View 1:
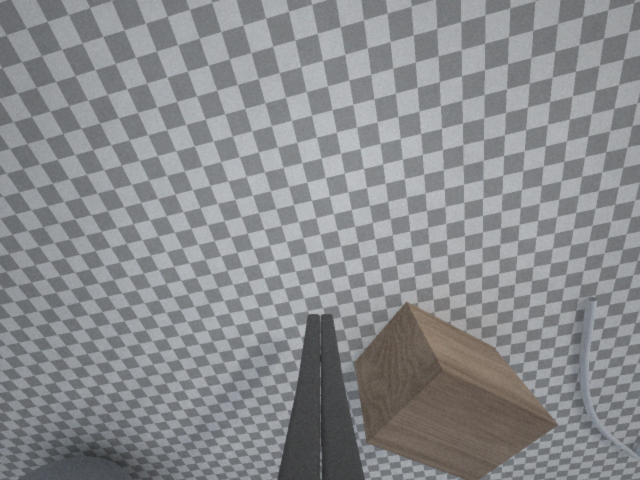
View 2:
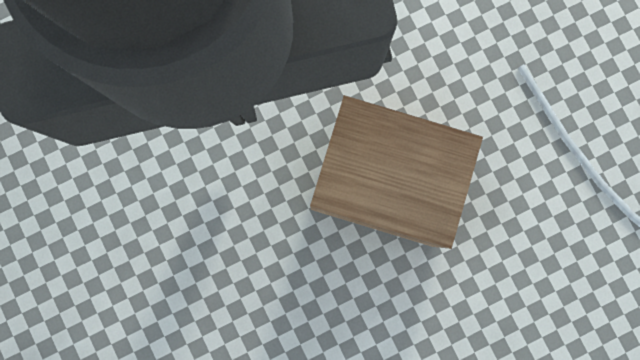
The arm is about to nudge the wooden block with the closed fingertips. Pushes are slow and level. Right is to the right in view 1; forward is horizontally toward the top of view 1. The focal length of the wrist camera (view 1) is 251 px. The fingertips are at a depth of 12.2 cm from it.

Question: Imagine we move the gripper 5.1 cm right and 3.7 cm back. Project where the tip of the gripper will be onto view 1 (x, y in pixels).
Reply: (414, 376)

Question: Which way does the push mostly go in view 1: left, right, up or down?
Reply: right

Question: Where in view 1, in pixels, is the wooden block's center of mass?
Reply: (438, 388)

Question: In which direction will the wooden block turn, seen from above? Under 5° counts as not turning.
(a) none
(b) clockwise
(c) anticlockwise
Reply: a

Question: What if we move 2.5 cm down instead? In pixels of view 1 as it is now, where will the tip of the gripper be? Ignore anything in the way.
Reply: (320, 292)

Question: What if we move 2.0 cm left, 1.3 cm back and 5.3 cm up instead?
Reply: (257, 472)

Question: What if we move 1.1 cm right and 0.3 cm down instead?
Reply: (342, 317)

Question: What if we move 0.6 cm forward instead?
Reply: (320, 312)
